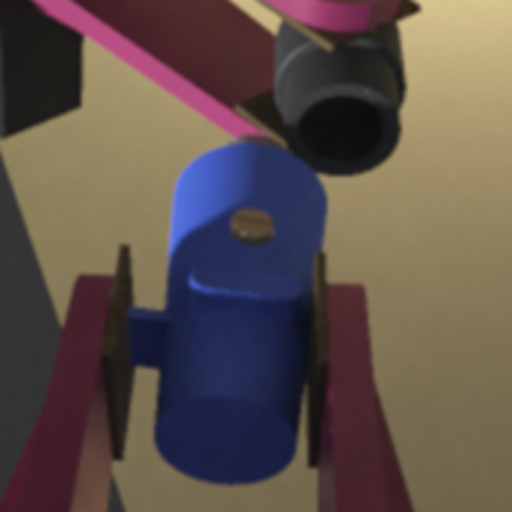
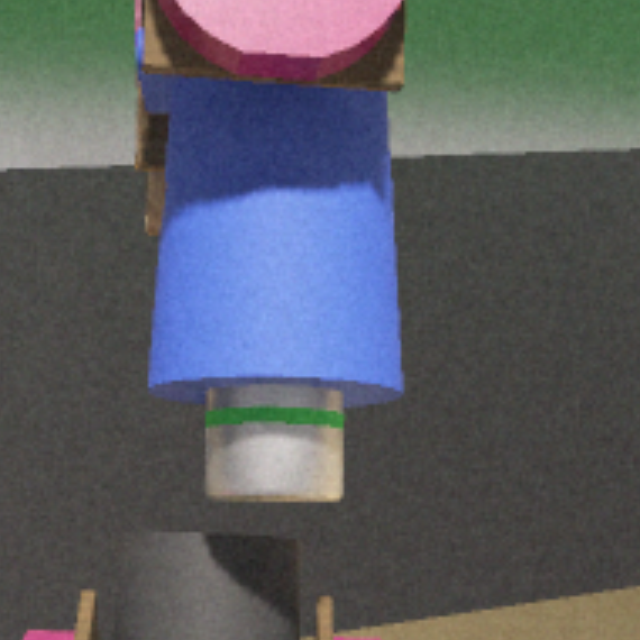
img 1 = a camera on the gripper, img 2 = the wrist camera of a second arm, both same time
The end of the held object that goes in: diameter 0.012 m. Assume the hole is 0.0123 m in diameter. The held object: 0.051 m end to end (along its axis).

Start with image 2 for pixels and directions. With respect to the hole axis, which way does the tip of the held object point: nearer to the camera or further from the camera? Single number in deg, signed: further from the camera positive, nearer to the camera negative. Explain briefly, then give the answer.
Tip at [273, 499]
30 mm back along its center line: [278, 153]
If it were straight, that would be at [281, 158]
The difference has a component of 4.8 px nearer to the camera
At about 3.77 px/mm, that's 4.8 / 3.77 = 1.3 mm
Its rear end leans asin(1.3 / 30) = 2° that way, so its tip points further from the camera
Answer: +2
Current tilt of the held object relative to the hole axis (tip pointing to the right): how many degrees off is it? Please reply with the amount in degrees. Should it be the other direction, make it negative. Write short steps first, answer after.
Tip at [273, 499]
30 mm back along its center line: [278, 153]
If it were straight, that would be at [281, 158]
The difference has a component of 3.7 px to the left
At about 11.47 px/mm, that's 3.7 / 11.47 = 0.3 mm
Its rear end leans asin(0.3 / 30) = 1° that way, so its tip points to the right
Answer: +1
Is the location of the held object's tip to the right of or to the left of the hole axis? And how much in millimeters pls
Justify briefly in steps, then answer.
Tip at [273, 499], hole at [209, 539]
Gap along the axis ≈ 2.8 mm
Pushed straight in, it lands at [272, 531]
Its miss has a component of 63.3 px to the right
Scale that way ≈ 11.1 px/mm
Offset = 63.3 / 11.1 = 5.7 mm
Answer: right, 5.7 mm
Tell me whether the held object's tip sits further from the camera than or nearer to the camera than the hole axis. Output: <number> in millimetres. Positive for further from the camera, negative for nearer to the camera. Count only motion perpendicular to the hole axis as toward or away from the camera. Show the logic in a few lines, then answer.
Image 2: tip at [273, 499], hole at [209, 539]
Image 1: tip at [255, 165], hole at [342, 132]
Let g be the gap along the axis, d the offset away from image 2's camera, and s the offset to the right in image 2
s ≈ 5.7 mm
In image 2 it looks 3.7 mm out along the axis: 1.0 g - 0.07 d = 3.7
In image 1 it looks -13.2 mm across the axis (right is positive): 0.98 d - 0.21 s = -13.2
Solving: g = 2.8 mm, d = -12.2 mm
Answer: -12.2
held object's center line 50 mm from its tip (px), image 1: [226, 434]
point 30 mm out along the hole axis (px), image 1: [349, 276]
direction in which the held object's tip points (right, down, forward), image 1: [0.07, -0.67, 0.74]
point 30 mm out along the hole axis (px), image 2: [217, 227]
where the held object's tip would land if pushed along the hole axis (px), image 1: [255, 153]
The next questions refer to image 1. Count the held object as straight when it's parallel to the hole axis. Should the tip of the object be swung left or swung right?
It should be swung left.
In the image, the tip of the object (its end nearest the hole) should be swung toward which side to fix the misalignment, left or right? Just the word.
left
